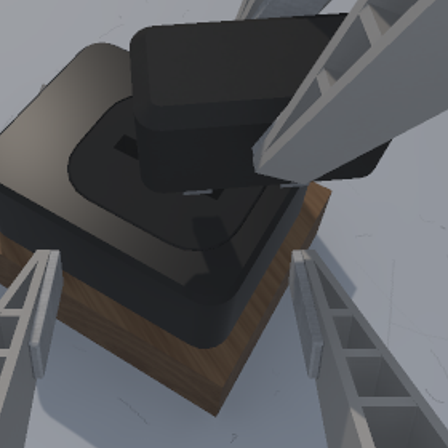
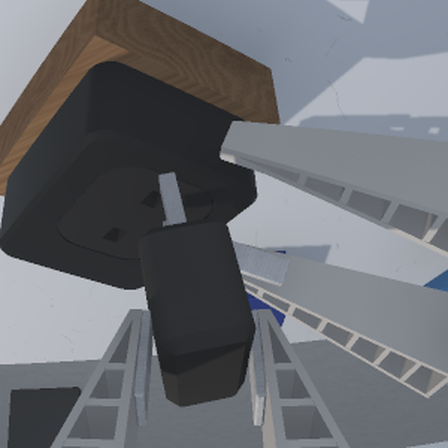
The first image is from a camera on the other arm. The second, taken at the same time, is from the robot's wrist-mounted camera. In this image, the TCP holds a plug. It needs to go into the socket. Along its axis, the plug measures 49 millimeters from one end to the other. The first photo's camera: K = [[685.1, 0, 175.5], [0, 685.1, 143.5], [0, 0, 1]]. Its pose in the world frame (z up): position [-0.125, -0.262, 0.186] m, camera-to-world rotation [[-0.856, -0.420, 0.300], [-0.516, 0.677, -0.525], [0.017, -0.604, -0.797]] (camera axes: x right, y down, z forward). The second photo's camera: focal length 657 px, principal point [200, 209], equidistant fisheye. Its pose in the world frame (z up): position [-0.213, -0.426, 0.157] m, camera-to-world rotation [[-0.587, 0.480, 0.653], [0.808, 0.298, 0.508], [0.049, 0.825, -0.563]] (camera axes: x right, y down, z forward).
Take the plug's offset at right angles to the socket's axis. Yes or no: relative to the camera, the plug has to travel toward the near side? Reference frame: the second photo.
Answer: No
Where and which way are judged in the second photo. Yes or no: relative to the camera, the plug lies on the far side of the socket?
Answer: No
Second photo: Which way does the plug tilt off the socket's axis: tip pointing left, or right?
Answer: Left
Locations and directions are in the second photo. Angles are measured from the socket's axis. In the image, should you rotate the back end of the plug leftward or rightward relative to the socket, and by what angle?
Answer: Leftward, 10°
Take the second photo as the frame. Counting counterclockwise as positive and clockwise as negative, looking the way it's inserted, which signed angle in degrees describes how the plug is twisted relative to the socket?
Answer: 36°
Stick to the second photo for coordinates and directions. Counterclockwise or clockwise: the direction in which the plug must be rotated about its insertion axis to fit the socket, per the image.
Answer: clockwise
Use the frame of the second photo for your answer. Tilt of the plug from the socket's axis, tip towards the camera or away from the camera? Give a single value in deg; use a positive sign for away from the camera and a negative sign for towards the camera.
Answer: -1
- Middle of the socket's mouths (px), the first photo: [169, 166]
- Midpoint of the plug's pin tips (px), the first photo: [245, 183]
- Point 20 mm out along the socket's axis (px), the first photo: [169, 113]
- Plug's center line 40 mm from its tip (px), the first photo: [265, 88]
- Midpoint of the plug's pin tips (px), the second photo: [168, 203]
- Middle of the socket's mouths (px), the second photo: [133, 217]
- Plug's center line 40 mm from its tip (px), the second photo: [200, 342]
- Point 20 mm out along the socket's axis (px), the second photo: [133, 278]
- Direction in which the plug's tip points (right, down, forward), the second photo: [-0.21, -0.82, 0.52]
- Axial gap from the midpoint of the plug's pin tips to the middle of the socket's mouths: 6.7 mm
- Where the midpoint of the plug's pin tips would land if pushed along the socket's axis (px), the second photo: [167, 183]
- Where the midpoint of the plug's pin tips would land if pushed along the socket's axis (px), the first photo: [242, 199]
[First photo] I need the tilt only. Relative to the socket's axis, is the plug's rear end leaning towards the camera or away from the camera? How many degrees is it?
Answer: Towards, 10 degrees
